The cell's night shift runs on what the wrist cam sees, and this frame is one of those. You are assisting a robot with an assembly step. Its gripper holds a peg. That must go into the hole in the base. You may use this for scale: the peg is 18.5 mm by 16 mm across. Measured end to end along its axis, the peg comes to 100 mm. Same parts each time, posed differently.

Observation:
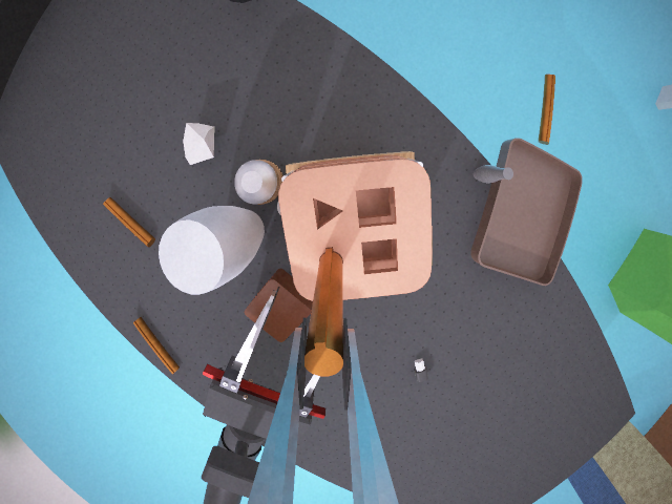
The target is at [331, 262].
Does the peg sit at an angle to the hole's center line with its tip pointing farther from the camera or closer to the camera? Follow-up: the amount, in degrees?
0 degrees

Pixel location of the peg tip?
[330, 262]

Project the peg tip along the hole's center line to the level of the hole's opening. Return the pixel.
[331, 261]

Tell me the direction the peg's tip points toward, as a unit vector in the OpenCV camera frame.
[0.02, -0.37, 0.93]

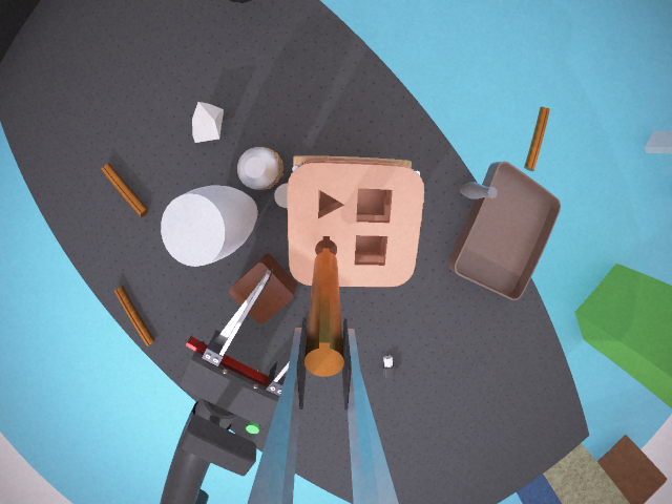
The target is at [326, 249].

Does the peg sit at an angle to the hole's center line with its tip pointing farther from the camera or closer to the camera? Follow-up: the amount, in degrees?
0 degrees

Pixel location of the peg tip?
[325, 262]

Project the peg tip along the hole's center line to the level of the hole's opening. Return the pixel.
[326, 249]

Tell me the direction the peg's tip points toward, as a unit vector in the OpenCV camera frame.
[-0.02, -0.37, 0.93]

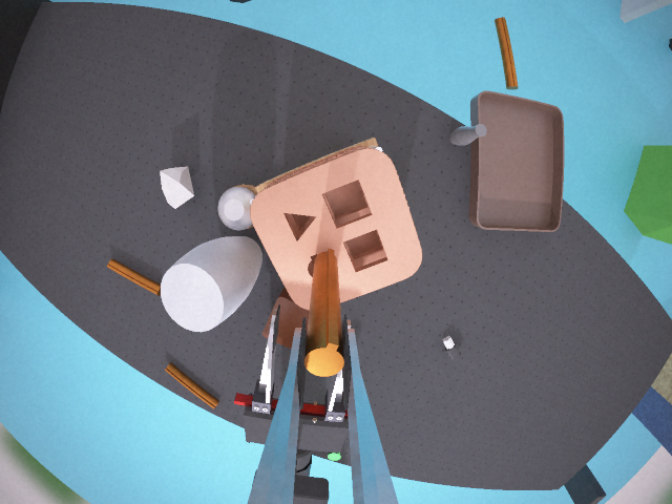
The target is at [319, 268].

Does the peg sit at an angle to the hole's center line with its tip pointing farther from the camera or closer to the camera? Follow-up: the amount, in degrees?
0 degrees

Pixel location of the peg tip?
[325, 262]

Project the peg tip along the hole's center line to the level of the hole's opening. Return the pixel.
[325, 262]

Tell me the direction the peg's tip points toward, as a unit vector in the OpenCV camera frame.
[-0.02, -0.37, 0.93]

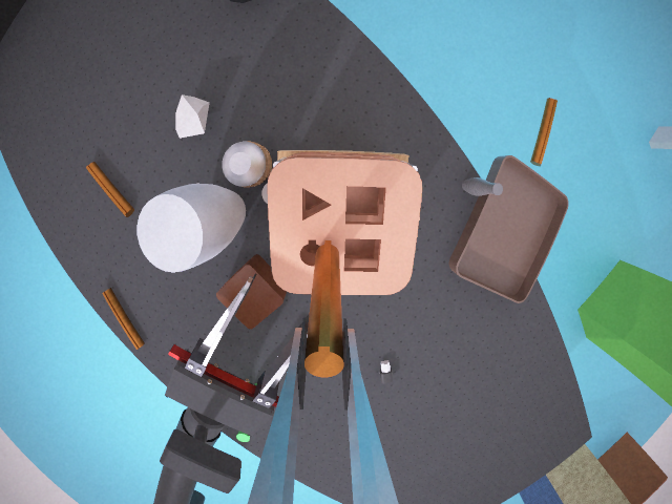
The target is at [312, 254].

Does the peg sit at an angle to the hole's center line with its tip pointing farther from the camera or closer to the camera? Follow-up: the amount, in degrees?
3 degrees closer

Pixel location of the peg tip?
[327, 254]

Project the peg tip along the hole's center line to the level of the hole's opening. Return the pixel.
[327, 254]

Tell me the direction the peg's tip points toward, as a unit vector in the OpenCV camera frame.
[-0.01, -0.44, 0.90]

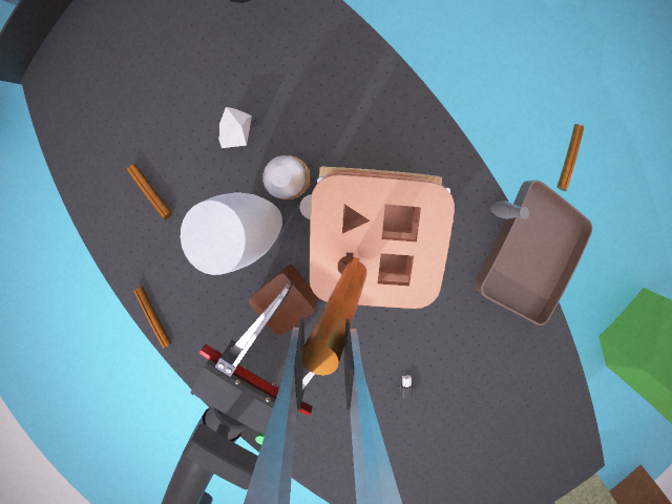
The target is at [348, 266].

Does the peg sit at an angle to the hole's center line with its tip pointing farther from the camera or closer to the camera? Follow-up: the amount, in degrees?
2 degrees farther

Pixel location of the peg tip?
[355, 272]

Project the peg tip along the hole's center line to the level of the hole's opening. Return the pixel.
[356, 265]

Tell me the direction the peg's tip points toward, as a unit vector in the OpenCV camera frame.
[0.21, -0.29, 0.93]

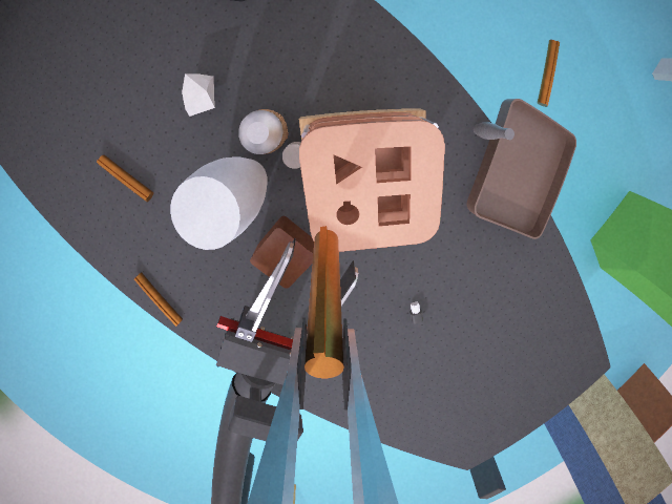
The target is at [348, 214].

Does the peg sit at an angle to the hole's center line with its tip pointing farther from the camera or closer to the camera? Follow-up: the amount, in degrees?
0 degrees

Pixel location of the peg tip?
[326, 240]

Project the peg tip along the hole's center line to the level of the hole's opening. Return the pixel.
[325, 221]

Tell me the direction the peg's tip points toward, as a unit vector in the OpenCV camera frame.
[-0.02, -0.55, 0.83]

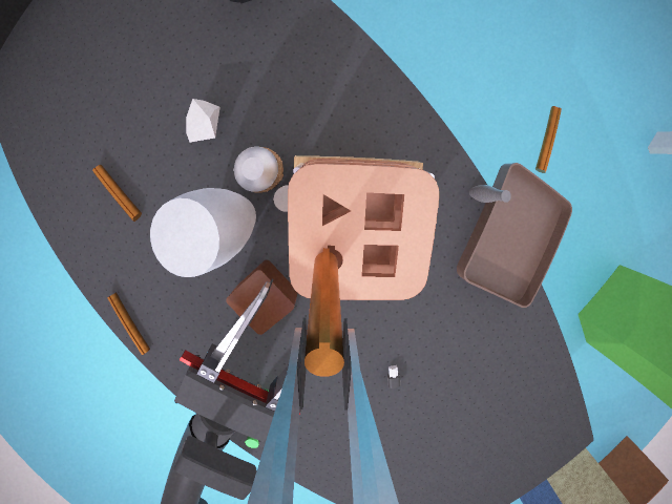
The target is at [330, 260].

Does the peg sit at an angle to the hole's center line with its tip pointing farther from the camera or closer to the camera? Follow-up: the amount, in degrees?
0 degrees

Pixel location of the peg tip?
[325, 262]

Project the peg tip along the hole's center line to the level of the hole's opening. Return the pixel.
[325, 261]

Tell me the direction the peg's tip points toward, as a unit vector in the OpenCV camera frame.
[-0.02, -0.37, 0.93]

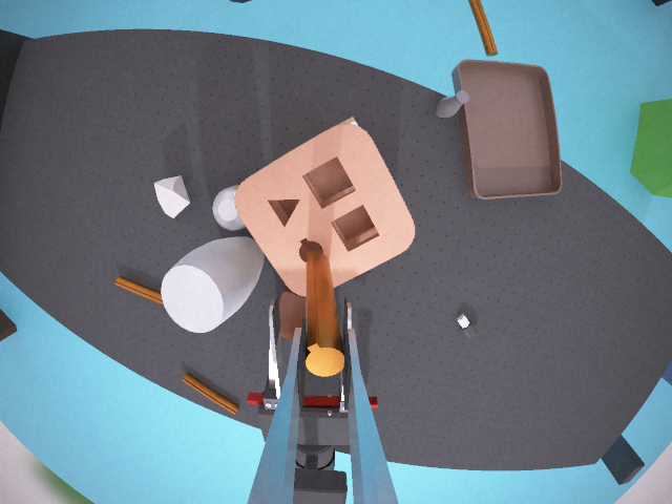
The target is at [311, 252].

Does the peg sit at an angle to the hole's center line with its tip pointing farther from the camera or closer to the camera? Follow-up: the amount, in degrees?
1 degree farther

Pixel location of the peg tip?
[317, 263]

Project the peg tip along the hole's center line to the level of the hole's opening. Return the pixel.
[317, 262]

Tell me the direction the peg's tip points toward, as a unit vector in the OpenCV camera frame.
[-0.08, -0.36, 0.93]
